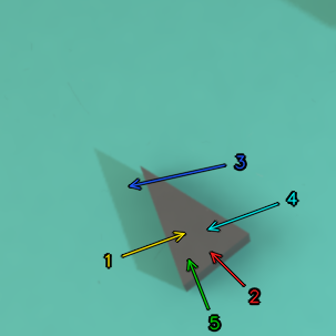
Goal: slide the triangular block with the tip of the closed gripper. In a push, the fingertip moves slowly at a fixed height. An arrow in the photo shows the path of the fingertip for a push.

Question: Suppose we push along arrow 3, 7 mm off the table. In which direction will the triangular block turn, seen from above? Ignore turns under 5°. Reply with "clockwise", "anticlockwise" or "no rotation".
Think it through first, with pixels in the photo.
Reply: The push goes from [224, 165] to [130, 186].
In the photo, it goes mostly left.
The center of mass is at [192, 231].
The push's line passes above the center of mass.
Pushing left, above the center of mass, turns it counterclockwise.
Answer: anticlockwise
